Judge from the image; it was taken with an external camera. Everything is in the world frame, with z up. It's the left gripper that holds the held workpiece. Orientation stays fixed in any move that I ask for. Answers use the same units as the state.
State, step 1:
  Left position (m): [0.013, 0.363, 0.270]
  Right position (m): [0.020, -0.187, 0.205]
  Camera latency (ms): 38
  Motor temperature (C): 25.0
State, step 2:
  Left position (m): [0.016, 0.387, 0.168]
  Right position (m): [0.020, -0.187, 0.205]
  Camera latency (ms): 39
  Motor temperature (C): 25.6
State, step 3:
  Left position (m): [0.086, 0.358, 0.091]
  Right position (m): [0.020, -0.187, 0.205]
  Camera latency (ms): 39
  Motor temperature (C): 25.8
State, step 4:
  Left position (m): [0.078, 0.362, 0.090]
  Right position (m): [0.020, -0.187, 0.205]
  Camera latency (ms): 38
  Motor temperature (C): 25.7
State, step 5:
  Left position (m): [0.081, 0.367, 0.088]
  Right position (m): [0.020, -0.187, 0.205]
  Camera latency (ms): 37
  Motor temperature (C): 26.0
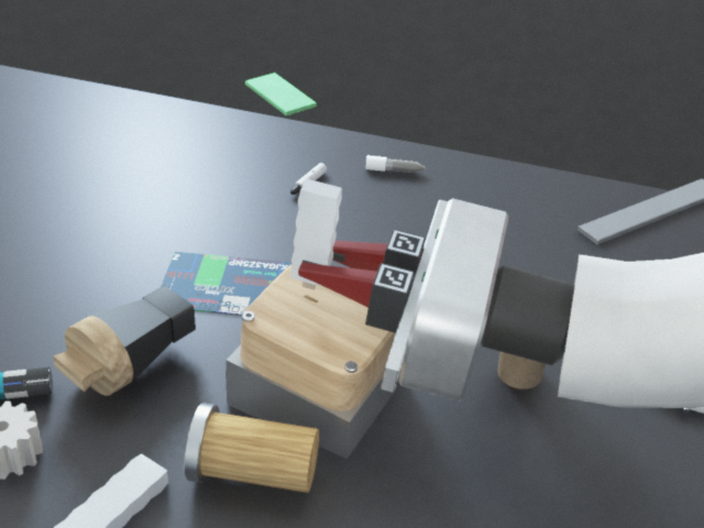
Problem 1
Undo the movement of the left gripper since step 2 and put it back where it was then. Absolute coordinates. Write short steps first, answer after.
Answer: Now at [0.081, 0.367, 0.088]
Move by [-0.065, 0.020, 0.080]
x: 0.081 - 0.065 = 0.016
y: 0.367 + 0.020 = 0.387
z: 0.088 + 0.080 = 0.168
=> [0.016, 0.387, 0.168]
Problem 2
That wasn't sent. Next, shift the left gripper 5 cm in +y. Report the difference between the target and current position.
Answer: [0.000, 0.050, 0.000]
